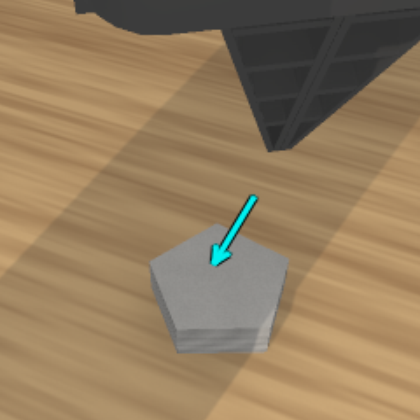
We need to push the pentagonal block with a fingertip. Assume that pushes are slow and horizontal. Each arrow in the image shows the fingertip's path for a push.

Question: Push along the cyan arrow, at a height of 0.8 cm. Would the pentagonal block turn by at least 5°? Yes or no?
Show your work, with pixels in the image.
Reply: The push goes from [253, 197] to [214, 262].
In the image, it goes mostly down.
The center of mass is at [219, 291].
The push's line passes left of the center of mass.
Pushing down, left of the center of mass, turns it counterclockwise.
Answer: Yes
